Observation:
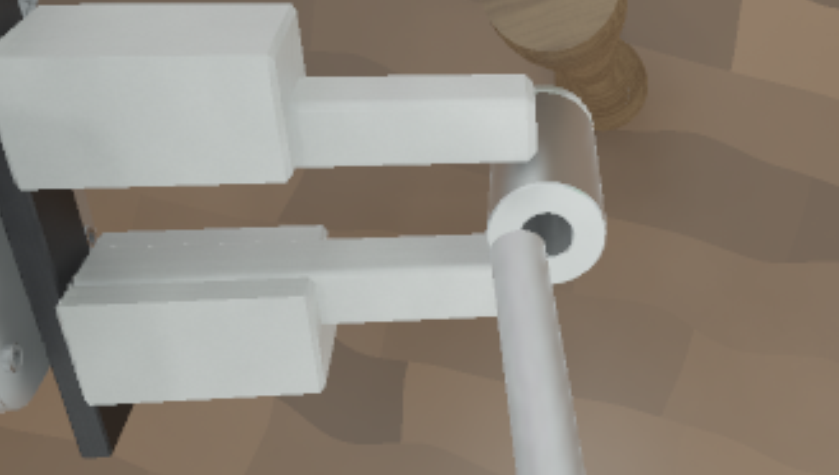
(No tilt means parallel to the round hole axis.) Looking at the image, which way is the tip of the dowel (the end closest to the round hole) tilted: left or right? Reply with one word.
left
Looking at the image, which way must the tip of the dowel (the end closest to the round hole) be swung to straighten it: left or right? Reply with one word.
right
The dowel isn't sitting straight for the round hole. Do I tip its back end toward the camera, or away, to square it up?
Toward
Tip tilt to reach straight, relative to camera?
13° away from the camera.
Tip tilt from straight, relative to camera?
13° toward the camera.
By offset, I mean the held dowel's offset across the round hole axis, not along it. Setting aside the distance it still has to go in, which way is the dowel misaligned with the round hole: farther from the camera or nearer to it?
Nearer
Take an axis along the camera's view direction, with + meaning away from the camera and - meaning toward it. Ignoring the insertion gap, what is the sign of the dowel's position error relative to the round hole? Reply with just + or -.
-
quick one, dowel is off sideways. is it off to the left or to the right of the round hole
to the left
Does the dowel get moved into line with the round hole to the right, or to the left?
right
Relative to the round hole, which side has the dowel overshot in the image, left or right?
Left
